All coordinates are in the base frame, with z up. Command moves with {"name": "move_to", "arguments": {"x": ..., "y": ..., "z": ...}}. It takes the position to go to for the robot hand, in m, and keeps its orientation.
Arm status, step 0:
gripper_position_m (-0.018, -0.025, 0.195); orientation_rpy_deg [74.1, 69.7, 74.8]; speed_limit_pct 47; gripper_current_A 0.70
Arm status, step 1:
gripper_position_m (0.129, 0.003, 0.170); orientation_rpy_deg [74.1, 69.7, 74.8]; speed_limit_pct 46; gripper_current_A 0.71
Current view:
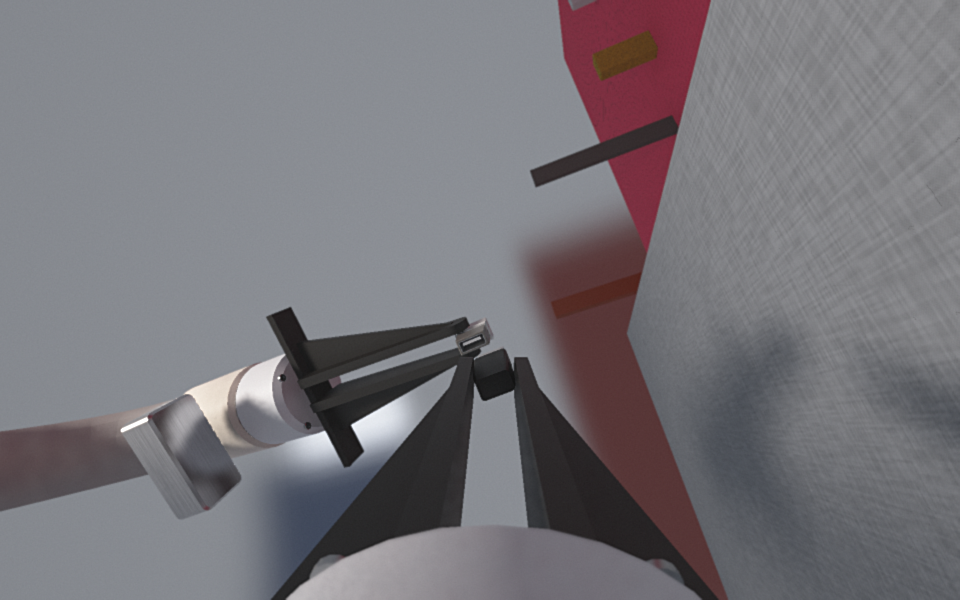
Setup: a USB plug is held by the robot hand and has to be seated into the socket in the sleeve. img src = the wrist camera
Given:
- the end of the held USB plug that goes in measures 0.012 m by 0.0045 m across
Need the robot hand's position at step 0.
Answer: (-0.018, -0.025, 0.195)
